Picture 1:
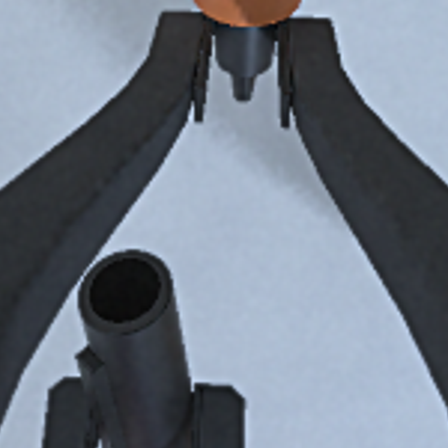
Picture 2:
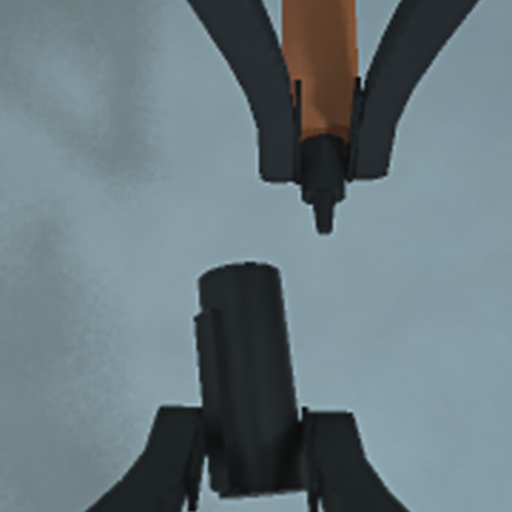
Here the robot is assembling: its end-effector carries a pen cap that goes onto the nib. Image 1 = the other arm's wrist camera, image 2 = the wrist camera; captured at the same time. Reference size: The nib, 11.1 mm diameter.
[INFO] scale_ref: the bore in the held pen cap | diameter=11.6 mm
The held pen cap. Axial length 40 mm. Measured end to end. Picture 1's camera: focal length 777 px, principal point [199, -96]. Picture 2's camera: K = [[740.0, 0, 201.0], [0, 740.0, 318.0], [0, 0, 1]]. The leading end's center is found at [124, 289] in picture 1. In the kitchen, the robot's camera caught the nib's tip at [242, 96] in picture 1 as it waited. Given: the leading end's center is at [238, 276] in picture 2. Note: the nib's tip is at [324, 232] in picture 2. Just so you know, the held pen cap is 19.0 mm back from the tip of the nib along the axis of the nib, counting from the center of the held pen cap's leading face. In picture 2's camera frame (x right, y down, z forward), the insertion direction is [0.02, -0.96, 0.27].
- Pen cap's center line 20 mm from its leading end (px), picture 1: [142, 365]
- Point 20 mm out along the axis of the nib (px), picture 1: [239, 177]
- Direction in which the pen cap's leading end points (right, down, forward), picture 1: [-0.11, -0.88, -0.45]
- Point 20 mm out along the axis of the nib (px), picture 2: [326, 318]
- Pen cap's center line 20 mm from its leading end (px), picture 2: [250, 382]
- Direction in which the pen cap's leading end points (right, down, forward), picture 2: [-0.09, -0.96, 0.28]
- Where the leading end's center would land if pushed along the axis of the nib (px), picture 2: [239, 183]
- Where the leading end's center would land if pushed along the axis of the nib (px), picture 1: [119, 205]
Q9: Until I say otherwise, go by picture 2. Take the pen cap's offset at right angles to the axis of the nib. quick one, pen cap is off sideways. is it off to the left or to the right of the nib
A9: to the left
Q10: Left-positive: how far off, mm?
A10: 17 mm
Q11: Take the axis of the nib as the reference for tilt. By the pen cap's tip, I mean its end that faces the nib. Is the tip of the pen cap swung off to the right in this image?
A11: No.
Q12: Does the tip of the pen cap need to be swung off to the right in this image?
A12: Yes.
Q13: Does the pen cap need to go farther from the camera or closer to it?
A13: Farther from the camera, by 26 mm.
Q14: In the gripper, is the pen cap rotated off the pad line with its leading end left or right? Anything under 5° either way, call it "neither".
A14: Left
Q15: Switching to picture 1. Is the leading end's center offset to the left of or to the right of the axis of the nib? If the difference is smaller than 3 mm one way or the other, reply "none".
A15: Left
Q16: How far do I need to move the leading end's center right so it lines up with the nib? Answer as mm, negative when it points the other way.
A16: +20
